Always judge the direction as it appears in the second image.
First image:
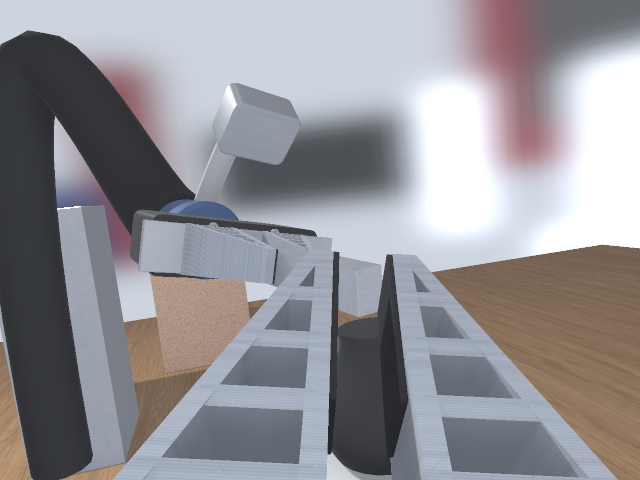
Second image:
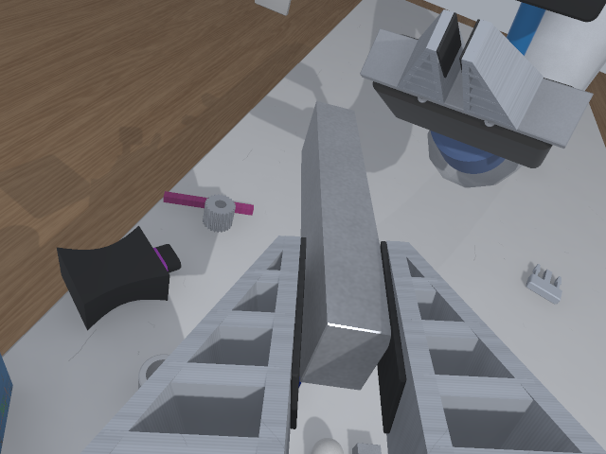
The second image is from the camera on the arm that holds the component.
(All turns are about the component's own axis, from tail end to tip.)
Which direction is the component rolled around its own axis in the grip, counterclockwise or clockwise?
clockwise
